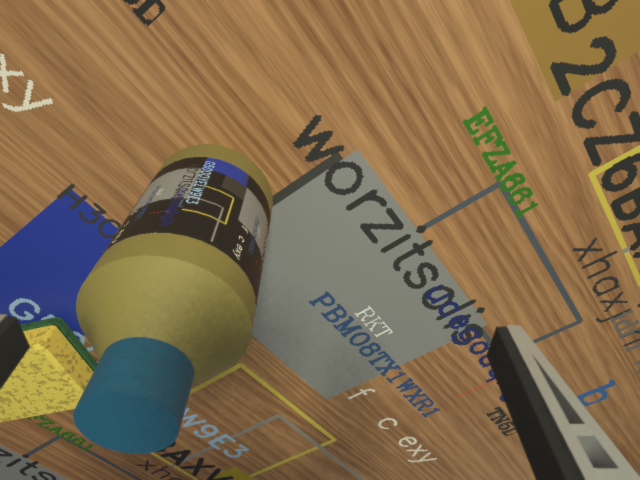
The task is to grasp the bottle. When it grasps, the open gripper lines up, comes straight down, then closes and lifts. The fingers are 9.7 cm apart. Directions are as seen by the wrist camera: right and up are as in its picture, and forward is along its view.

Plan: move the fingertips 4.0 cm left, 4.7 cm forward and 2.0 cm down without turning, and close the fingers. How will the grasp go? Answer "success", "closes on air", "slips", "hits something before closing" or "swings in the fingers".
success
